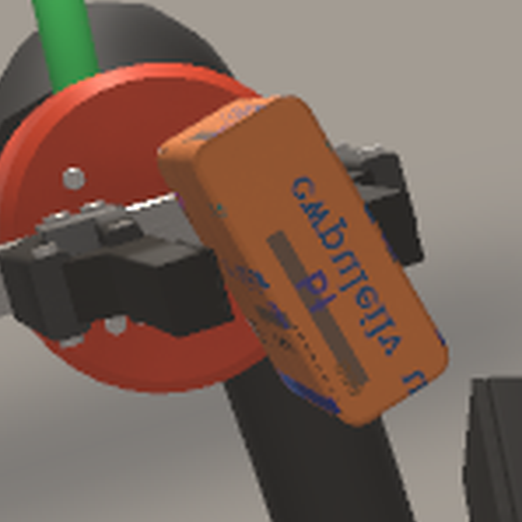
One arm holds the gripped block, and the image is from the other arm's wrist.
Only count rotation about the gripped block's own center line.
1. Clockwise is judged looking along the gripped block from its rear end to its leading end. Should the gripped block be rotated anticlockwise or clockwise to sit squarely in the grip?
Anticlockwise
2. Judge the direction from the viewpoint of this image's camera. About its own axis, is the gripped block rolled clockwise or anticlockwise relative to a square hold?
Anticlockwise
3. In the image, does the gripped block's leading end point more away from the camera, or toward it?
Toward
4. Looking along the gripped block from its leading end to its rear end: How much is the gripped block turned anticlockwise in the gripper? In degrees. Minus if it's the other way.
+15
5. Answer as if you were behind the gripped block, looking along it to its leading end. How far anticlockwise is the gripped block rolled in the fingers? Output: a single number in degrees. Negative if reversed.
-15
